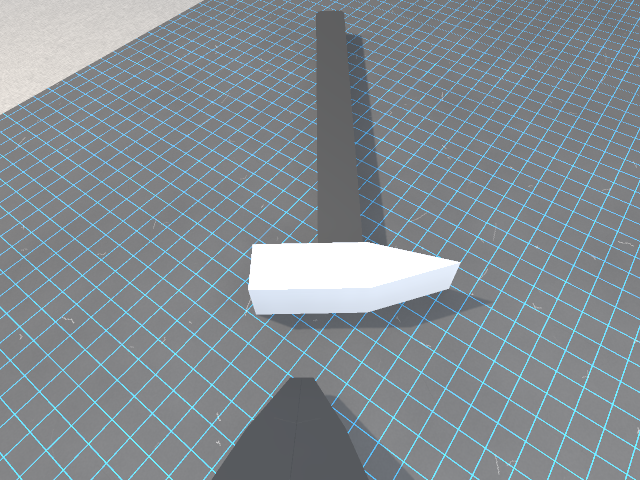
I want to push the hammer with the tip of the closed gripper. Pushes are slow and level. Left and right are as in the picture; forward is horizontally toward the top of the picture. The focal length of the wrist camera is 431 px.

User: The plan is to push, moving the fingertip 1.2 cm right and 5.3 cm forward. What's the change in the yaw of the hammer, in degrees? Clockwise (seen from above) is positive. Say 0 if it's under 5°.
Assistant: 0
